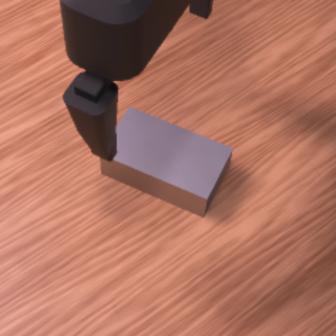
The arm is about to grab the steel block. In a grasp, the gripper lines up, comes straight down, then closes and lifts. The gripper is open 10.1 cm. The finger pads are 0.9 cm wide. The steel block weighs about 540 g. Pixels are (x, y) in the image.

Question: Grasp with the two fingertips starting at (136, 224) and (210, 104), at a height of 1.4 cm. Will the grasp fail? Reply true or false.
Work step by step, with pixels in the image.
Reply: Way in: clear.
The fingers overlap it by 1.0 cm from their tips.
Width at the pads: 4.0 cm
Once gripped, the pads press on it head-on.
Weight: about 540 g
Center of mass: (165, 161), 0.6 cm horizontally from the middle of where it's gripped
The pads can hold that.
Answer: false
